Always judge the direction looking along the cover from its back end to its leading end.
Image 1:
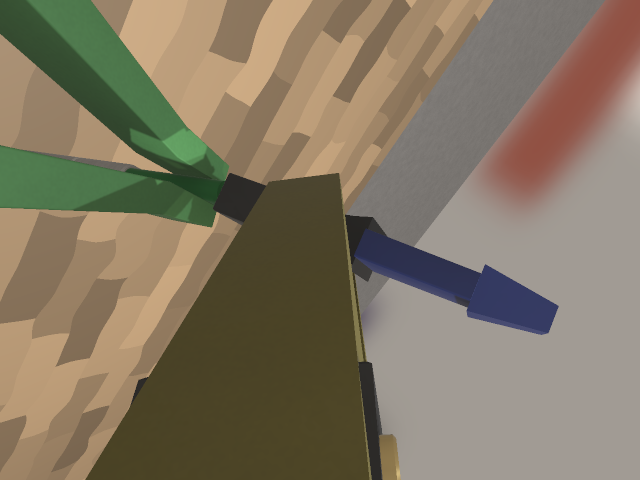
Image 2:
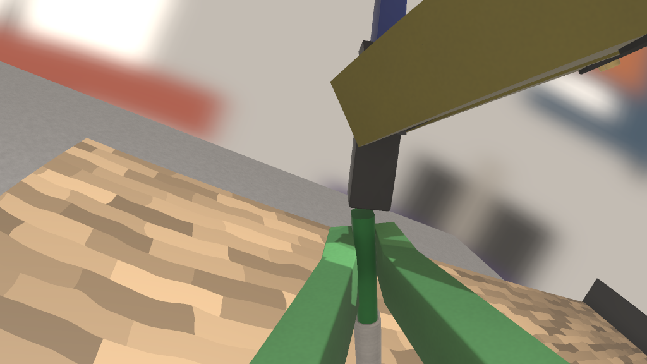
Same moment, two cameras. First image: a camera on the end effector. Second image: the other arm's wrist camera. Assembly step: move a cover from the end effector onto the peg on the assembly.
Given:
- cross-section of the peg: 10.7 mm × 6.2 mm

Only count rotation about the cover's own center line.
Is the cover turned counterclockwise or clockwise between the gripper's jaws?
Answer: Counterclockwise
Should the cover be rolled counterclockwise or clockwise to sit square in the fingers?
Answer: Clockwise
